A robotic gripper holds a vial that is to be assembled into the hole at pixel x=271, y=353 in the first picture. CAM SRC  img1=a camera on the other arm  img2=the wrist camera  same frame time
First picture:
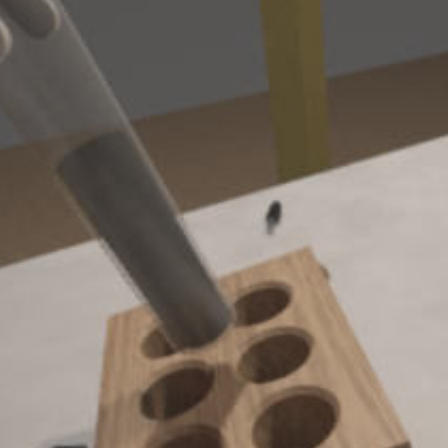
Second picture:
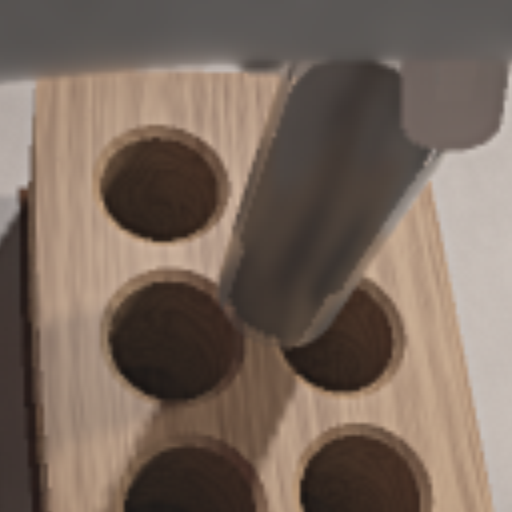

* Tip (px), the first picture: (205, 330)
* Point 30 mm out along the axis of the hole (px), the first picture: (241, 279)
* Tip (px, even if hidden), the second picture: (278, 290)
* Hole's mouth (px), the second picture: (339, 331)
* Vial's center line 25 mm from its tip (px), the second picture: (303, 237)
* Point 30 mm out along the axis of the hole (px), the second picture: (390, 268)
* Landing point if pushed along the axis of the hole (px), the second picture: (258, 323)
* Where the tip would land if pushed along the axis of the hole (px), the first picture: (222, 367)

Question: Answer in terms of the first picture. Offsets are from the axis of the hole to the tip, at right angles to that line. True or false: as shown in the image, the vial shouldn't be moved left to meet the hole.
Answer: True

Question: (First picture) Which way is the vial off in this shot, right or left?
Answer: It's off to the left.

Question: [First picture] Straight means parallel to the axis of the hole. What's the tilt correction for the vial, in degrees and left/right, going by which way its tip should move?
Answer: 6° left

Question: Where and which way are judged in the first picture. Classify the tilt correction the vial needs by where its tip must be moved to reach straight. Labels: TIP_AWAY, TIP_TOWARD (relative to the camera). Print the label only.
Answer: TIP_TOWARD
